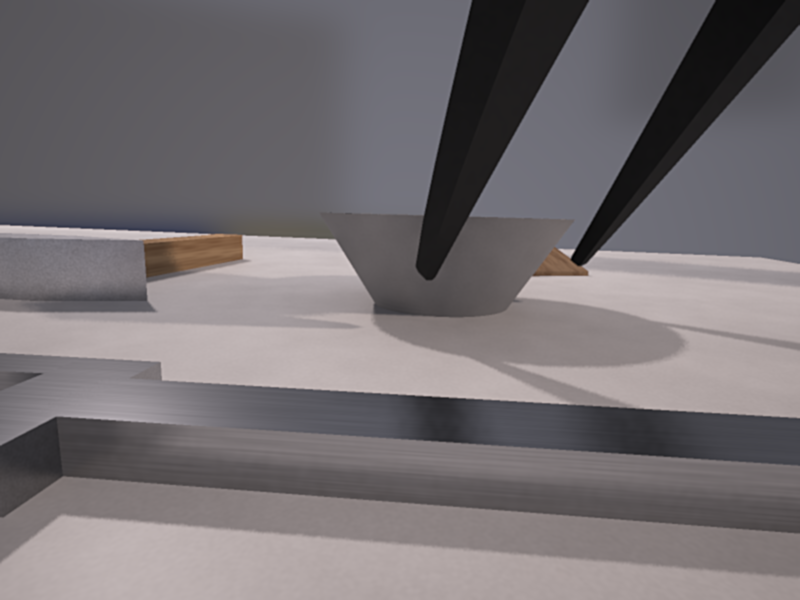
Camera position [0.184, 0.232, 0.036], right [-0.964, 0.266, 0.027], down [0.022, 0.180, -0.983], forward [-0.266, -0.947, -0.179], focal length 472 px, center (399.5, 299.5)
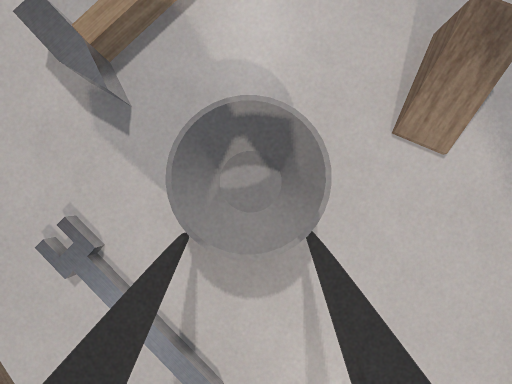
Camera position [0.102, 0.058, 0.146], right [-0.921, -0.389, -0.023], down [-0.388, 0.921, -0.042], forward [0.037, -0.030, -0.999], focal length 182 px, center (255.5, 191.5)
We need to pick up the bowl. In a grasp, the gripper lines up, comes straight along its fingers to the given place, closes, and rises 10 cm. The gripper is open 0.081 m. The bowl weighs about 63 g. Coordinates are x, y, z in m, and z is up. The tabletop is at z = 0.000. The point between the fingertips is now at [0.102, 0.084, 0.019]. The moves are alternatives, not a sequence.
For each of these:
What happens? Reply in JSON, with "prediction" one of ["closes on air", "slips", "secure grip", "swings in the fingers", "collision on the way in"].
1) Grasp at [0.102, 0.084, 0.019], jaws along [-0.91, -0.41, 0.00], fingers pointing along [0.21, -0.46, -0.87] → {"prediction": "slips"}
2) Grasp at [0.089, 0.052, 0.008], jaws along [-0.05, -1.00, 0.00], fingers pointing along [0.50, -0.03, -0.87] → {"prediction": "slips"}
